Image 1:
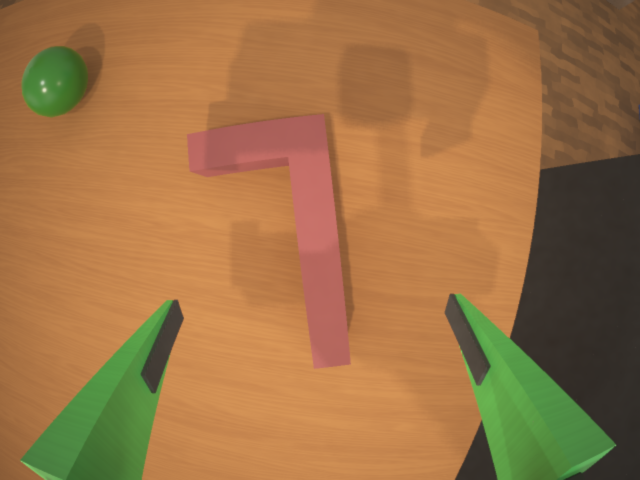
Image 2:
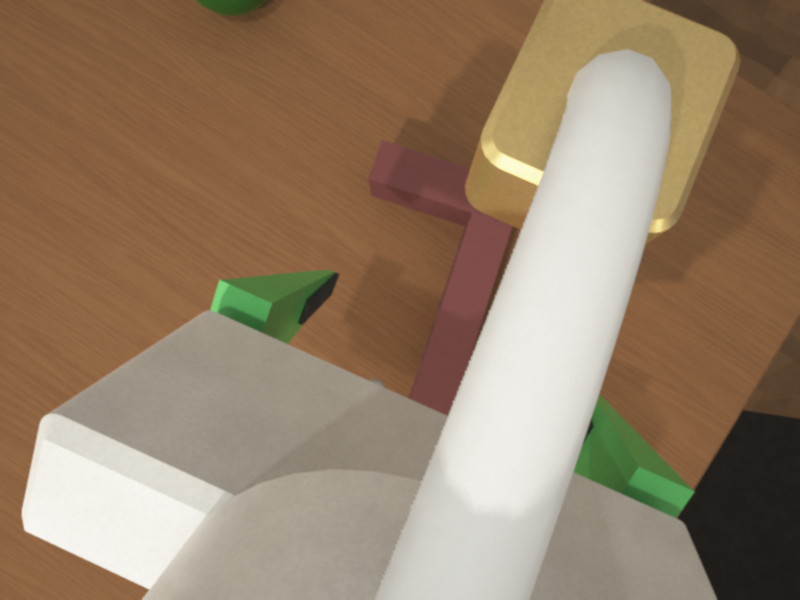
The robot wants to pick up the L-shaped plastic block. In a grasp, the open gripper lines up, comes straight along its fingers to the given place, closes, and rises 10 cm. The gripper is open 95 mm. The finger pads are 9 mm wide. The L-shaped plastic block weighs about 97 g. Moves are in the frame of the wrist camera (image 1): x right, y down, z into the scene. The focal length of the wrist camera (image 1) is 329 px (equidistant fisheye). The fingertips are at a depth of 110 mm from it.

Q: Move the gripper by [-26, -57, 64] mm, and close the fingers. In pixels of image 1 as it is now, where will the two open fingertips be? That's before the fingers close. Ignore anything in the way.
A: [186, 183] and [356, 177]

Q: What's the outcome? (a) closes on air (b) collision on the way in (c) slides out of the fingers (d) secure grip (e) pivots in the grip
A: d

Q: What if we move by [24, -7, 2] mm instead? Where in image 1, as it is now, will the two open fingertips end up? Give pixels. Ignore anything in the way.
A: [246, 289] and [500, 279]

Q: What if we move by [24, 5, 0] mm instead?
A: [246, 324] and [502, 311]
